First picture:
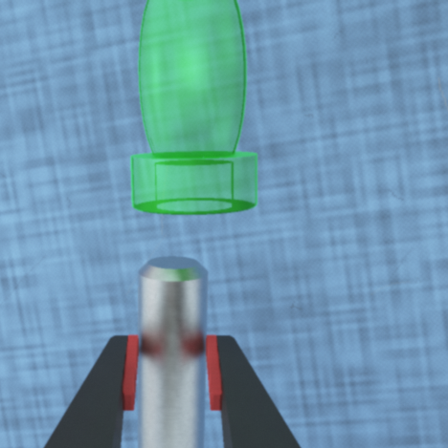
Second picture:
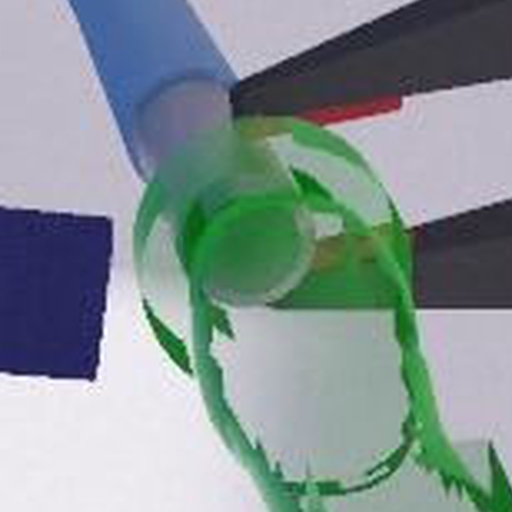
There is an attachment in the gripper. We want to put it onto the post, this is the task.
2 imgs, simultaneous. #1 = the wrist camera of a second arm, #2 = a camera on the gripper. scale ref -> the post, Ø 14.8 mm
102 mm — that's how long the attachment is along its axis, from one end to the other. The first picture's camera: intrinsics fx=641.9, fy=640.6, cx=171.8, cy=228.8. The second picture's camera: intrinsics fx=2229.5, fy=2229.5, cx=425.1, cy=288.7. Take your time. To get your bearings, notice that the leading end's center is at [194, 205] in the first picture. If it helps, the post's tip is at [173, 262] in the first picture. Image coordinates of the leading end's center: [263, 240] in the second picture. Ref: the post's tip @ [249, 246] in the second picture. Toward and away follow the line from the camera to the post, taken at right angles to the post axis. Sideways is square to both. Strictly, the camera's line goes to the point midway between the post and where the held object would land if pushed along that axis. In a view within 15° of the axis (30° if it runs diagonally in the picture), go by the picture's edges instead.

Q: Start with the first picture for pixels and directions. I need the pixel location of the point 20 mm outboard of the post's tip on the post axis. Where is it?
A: [174, 167]
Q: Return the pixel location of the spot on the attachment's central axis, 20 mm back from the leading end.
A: [193, 107]
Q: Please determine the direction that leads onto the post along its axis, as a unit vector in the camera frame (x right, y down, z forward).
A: [-0.01, 0.98, 0.20]
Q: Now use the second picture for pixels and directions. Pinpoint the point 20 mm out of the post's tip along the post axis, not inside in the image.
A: [280, 306]
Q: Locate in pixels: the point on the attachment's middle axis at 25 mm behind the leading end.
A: [299, 331]
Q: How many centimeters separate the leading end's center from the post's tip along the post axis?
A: 1.22 cm
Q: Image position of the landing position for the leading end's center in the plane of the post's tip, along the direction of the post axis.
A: [245, 207]
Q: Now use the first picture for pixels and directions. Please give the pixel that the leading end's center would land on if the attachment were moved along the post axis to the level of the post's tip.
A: [193, 262]
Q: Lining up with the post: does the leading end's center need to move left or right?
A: left
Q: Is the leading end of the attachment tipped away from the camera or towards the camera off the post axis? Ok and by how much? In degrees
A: 1° towards
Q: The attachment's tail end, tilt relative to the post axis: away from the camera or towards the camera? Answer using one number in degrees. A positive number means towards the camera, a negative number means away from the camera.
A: -1
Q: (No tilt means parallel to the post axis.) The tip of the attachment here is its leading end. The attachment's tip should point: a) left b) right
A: a
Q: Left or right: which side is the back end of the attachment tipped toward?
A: Left
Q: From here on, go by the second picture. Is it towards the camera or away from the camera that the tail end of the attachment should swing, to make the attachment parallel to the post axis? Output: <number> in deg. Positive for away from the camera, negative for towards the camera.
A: -1
